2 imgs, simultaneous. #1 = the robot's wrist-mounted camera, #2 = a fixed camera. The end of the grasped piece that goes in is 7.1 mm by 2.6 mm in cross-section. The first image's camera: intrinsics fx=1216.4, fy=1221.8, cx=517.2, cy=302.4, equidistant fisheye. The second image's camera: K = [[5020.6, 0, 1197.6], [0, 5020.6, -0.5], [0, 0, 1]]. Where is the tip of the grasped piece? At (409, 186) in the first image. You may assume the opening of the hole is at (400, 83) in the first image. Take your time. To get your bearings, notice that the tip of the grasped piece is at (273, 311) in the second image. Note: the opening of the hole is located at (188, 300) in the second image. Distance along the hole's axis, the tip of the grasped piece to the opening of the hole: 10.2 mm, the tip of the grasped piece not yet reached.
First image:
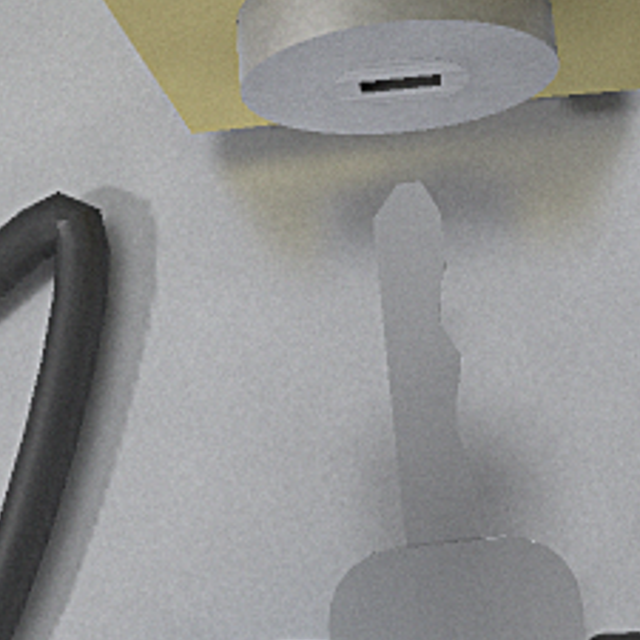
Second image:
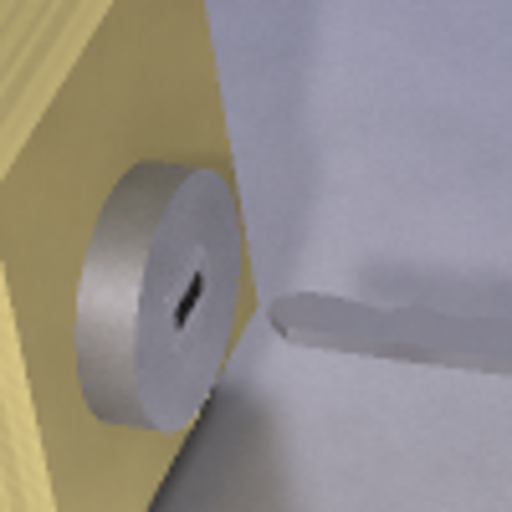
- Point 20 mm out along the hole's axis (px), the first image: (420, 291)
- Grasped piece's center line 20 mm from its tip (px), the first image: (432, 403)
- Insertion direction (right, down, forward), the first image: [-0.11, -0.98, 0.16]
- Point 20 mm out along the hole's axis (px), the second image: (354, 324)
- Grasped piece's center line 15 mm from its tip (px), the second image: (398, 329)
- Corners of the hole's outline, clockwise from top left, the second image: (199, 268), (203, 288), (178, 333), (174, 312)
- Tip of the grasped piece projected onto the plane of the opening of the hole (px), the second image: (188, 298)
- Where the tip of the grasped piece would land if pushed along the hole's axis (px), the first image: (400, 82)
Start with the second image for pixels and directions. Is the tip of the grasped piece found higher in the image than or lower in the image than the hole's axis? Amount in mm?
0.2 mm higher
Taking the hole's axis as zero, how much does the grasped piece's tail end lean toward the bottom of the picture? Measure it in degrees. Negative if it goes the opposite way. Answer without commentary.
0
